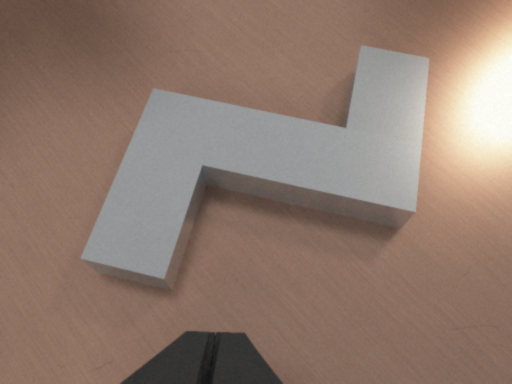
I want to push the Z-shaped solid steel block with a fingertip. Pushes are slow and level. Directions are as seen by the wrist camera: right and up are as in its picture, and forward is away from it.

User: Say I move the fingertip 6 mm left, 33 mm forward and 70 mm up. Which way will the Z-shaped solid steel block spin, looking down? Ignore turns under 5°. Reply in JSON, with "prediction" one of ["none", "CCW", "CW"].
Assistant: {"prediction": "CW"}
